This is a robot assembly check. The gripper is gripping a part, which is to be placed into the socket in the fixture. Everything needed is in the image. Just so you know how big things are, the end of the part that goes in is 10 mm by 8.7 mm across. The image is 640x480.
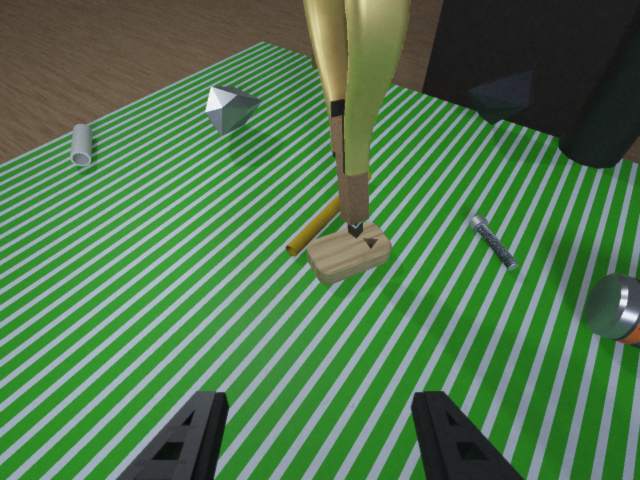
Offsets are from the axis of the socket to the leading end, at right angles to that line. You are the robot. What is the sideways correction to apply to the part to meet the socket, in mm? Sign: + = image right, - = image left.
+11 mm
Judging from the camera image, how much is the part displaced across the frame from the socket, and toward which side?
11 mm toward the left
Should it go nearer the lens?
No
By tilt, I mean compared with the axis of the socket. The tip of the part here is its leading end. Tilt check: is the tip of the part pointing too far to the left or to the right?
right
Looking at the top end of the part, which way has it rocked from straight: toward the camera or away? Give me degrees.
Away from the camera, 16°
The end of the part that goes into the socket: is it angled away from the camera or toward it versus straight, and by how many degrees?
Toward the camera, 16°
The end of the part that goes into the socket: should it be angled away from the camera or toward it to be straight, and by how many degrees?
Away from the camera, 16°
